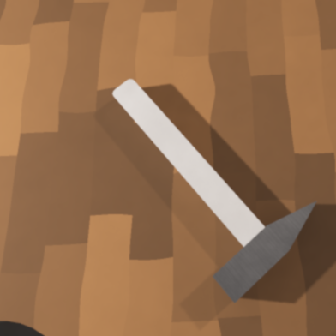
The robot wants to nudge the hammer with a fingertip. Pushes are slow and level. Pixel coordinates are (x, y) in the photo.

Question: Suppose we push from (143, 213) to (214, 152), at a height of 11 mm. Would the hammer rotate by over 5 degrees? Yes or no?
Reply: Yes
